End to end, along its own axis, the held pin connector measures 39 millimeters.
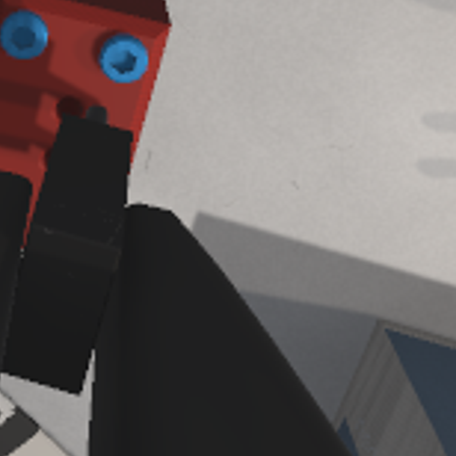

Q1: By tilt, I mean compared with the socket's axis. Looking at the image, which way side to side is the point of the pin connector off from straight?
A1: Right

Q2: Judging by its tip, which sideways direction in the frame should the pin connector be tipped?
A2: Left

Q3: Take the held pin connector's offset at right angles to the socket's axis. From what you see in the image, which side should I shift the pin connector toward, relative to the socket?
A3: The left
